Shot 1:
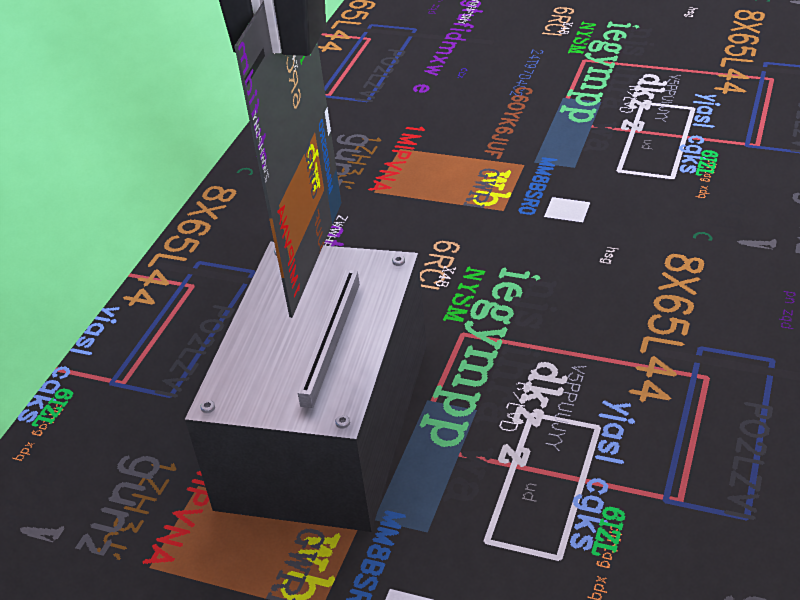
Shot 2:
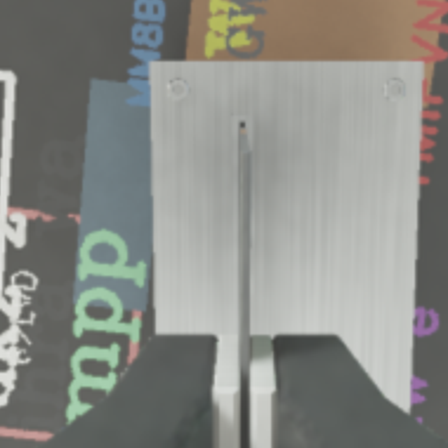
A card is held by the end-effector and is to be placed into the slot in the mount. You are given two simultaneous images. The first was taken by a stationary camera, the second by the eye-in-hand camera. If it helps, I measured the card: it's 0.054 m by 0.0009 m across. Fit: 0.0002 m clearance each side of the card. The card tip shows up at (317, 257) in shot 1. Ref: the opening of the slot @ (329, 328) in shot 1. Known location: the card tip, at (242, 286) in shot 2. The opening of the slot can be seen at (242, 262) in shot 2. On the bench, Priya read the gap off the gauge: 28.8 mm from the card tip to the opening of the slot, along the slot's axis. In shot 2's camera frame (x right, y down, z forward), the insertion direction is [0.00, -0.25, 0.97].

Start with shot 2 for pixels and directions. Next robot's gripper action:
It's lined up and straight, so slide it straight in.
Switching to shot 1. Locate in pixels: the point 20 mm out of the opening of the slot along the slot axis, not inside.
(320, 280)
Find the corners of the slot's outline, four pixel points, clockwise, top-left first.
(348, 274), (351, 275), (308, 387), (304, 387)
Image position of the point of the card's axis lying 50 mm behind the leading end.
(292, 114)
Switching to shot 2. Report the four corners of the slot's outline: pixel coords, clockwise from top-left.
(239, 127), (245, 127), (245, 388), (239, 388)
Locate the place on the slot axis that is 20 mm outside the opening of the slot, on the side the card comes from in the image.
(242, 278)
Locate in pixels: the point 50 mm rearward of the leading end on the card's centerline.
(244, 352)
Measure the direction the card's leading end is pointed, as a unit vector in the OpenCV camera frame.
[-0.01, -0.25, 0.97]
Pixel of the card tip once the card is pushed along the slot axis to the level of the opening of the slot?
(242, 262)
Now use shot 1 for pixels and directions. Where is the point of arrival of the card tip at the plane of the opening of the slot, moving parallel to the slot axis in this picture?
(329, 328)
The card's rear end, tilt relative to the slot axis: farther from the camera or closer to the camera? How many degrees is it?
farther, 0.1°
